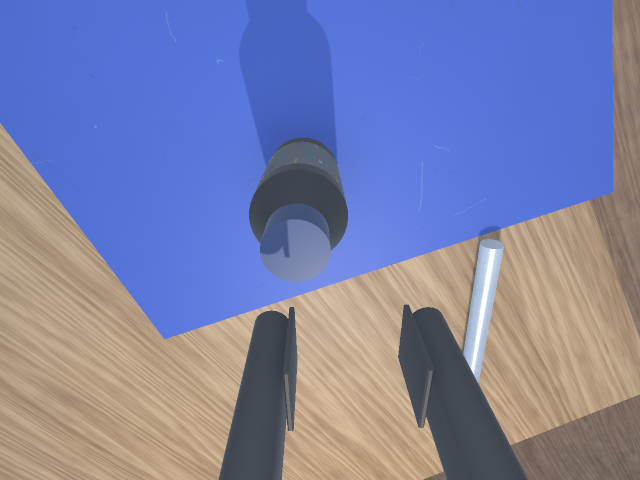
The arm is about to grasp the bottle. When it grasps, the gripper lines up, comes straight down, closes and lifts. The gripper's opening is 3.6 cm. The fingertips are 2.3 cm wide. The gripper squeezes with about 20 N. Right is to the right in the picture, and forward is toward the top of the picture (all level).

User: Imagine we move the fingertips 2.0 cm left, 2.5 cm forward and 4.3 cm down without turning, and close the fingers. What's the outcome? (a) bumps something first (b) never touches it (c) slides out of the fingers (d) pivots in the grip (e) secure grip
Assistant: e

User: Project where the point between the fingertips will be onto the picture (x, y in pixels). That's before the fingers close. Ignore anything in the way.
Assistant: (293, 218)

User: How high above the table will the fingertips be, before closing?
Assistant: 10.0 cm

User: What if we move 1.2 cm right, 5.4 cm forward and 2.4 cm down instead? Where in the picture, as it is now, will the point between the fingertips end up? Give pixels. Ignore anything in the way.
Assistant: (382, 160)

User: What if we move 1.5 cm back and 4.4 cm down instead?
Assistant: (339, 294)

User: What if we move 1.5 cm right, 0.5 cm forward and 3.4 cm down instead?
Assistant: (377, 269)

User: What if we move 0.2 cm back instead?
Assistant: (348, 337)

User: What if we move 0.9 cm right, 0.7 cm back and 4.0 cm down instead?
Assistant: (360, 284)

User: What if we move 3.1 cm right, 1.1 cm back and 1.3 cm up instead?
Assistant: (446, 385)

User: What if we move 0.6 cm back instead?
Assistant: (347, 347)
